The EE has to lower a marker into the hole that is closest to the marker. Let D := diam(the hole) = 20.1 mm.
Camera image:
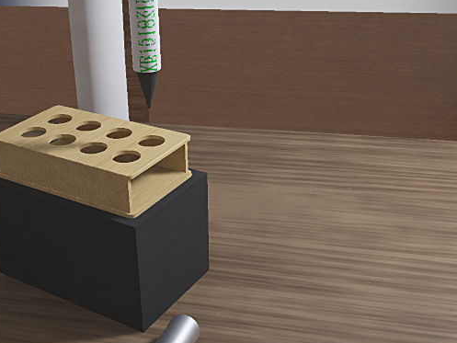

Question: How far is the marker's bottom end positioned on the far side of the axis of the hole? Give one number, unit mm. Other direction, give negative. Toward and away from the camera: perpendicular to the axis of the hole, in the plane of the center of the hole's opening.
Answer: 0.3

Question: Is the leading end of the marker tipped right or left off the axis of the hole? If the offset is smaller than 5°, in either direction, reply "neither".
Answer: neither

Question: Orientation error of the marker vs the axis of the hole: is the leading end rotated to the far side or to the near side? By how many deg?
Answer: 0°

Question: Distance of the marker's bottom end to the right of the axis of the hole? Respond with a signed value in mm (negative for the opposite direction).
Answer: 0.3
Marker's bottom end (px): (149, 107)
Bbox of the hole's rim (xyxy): [136, 135, 165, 146]
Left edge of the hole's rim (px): (136, 141)
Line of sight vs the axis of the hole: 66°
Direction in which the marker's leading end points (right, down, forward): [0.05, 0.88, 0.47]
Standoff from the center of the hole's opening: 24.8 mm
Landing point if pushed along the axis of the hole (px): (151, 140)
